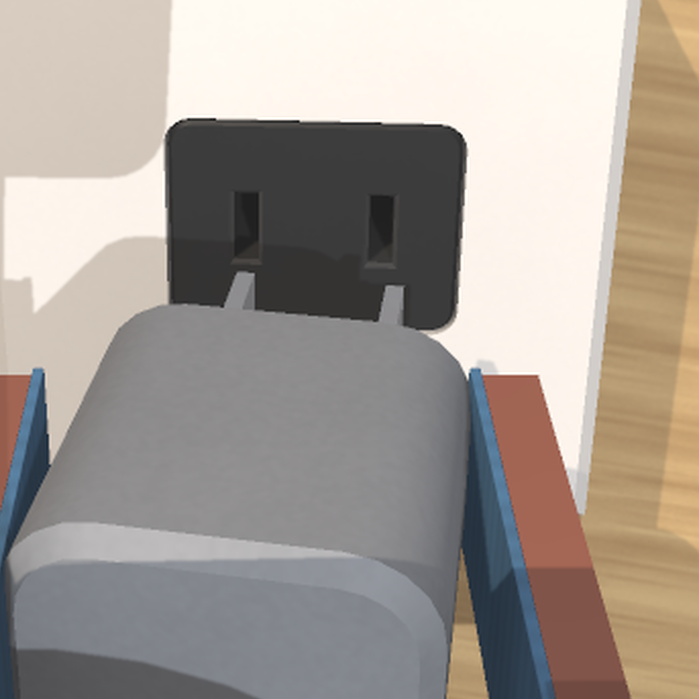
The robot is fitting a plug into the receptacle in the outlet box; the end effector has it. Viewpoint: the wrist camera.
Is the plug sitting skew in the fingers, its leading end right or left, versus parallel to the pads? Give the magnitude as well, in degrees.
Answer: Right, 10 deg
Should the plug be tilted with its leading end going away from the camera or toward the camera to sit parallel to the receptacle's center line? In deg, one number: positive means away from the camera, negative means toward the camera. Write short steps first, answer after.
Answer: Leading end at (319, 308)
30 mm back along its center line: (257, 533)
If it were straight, that would be at (309, 535)
The difference has a component of 2.6 px away from the camera
At about 11.64 px/mm, that's 2.6 / 11.64 = 0.2 mm
Its tail end leans asin(0.2 / 30) = 0° that way
=> 0
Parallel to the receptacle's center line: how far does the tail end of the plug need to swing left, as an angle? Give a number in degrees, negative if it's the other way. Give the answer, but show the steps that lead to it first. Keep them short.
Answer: Leading end at (319, 308)
30 mm back along its center line: (257, 533)
If it were straight, that would be at (309, 535)
The difference has a component of 51.6 px left
At about 14.57 px/mm, that's 51.6 / 14.57 = 3.5 mm
Its tail end leans asin(3.5 / 30) = 7° that way, so its leading end points right
=> -7
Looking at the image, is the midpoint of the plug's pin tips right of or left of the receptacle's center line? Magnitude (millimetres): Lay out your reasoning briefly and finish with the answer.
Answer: Leading end at (319, 308), receptacle at (313, 229)
Gap along the axis ≈ 15.0 mm
Pushed straight in, it lands at (323, 226)
Its miss has a component of 10.1 px right
Scale that way ≈ 10.66 px/mm
Offset = 10.1 / 10.66 = 0.9 mm
=> Right, 0.9 mm
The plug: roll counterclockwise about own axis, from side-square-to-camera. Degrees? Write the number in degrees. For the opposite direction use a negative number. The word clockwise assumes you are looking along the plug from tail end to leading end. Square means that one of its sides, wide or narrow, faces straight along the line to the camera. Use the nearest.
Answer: 12
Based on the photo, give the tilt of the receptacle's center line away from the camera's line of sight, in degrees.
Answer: 28 deg
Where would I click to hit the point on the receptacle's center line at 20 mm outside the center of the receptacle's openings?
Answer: (306, 344)
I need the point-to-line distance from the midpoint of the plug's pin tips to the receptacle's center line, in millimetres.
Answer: 1.0 mm
